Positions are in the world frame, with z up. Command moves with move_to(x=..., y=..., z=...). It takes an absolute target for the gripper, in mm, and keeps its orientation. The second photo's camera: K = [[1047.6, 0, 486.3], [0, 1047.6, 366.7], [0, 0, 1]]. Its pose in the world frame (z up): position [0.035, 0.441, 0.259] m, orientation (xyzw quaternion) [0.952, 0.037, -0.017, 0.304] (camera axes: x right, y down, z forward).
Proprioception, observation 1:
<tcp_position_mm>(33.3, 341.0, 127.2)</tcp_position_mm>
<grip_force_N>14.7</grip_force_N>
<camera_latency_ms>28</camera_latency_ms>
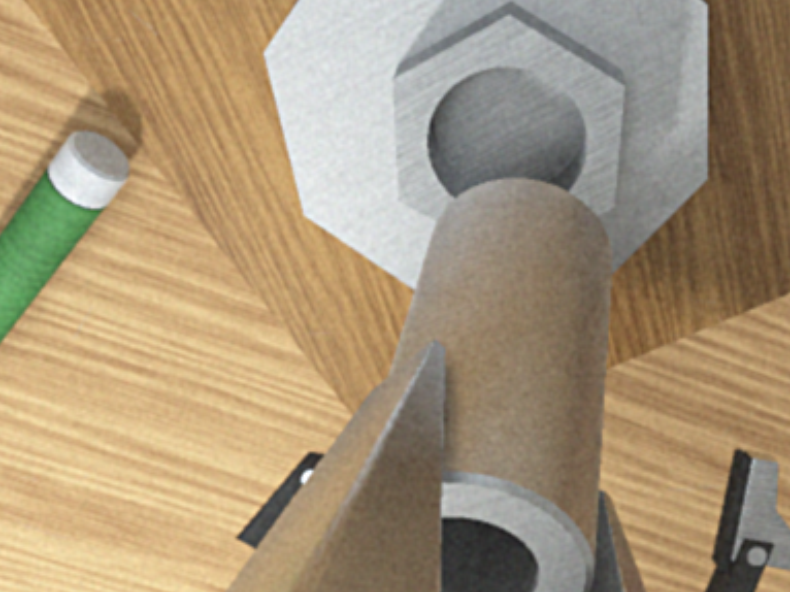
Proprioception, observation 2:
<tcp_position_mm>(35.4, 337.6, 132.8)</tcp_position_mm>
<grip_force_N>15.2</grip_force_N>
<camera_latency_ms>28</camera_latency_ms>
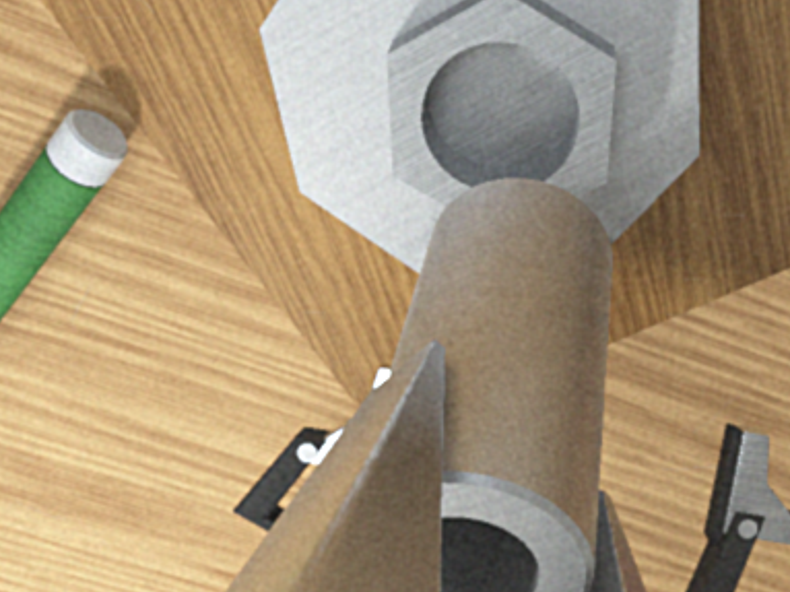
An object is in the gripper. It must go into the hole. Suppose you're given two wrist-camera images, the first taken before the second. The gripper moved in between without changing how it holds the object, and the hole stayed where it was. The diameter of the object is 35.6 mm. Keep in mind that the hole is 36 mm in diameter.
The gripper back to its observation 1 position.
move_to(x=33.3, y=341.0, z=127.2)

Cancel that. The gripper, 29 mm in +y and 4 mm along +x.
move_to(x=39.4, y=366.6, z=132.8)

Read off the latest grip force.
15.2 N
